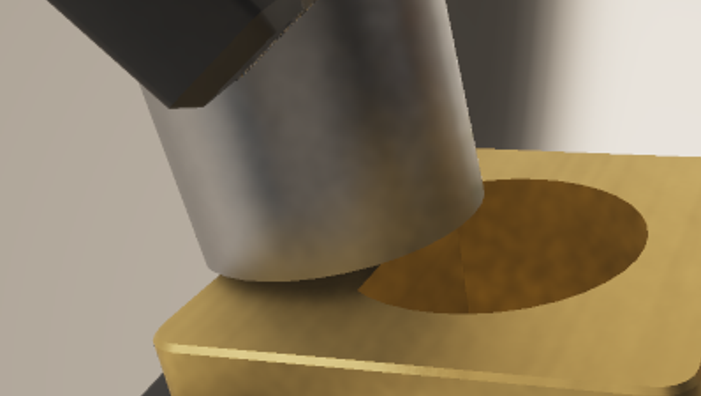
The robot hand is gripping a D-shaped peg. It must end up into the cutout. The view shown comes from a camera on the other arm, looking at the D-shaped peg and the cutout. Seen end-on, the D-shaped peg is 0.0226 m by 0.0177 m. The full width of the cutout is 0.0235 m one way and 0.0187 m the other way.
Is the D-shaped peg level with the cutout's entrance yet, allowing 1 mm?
Yes
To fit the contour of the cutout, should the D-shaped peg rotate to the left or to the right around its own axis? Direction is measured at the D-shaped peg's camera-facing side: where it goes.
Right
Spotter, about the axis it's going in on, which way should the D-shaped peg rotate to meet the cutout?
Counterclockwise
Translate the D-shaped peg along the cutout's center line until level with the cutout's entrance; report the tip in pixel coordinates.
(345, 224)
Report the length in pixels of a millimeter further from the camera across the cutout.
5.6
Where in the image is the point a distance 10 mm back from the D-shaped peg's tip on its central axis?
(307, 90)
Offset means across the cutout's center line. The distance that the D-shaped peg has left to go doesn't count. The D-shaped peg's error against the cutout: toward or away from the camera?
Away
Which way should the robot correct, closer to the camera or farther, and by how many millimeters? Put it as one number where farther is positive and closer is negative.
-6.3 mm
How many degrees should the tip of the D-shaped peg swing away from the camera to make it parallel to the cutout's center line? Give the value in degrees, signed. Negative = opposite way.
1.9
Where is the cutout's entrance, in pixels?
(493, 238)
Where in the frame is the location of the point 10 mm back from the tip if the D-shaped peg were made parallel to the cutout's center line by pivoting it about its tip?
(317, 89)
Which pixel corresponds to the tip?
(343, 215)
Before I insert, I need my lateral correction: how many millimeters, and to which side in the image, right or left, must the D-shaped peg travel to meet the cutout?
11.1 mm, right
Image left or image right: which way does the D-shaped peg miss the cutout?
Image left
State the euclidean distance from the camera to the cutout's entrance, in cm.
8.0 cm
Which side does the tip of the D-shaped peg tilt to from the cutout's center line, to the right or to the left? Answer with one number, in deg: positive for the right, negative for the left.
4.5
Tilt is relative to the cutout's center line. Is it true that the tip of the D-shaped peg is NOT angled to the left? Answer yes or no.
yes
